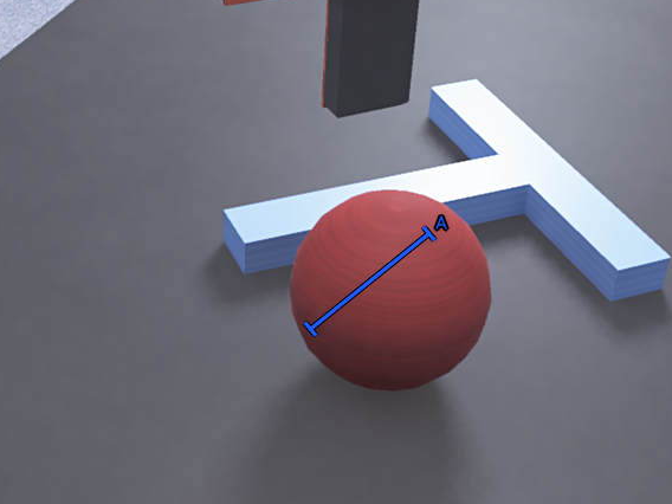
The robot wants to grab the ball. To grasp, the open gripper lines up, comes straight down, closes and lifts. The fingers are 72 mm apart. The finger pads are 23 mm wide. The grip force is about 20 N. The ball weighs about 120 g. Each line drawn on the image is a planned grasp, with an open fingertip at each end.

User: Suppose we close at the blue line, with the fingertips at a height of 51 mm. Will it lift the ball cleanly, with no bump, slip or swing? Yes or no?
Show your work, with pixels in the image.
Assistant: Open fingertips: (310, 329) and (429, 233)
Way in: a finger hits the ball at (422, 194).
Answer: No
